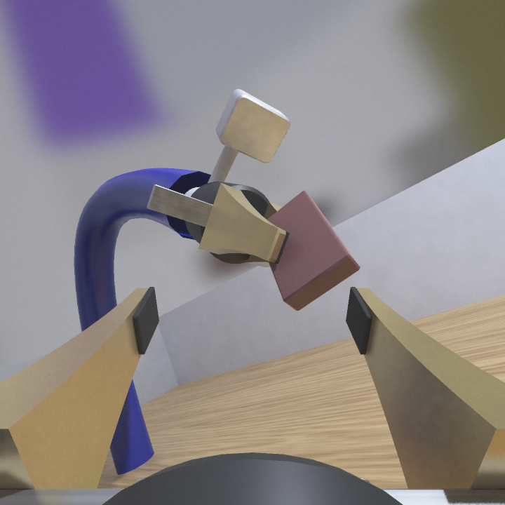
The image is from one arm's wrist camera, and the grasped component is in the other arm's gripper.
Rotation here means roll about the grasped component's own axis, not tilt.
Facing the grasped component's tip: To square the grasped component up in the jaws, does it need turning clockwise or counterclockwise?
counterclockwise

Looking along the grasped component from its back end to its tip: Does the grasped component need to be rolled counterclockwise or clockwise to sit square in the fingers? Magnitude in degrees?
22° clockwise

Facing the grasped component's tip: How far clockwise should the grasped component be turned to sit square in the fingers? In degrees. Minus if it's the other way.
-22

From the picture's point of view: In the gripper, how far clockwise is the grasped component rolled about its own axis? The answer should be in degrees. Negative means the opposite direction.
22
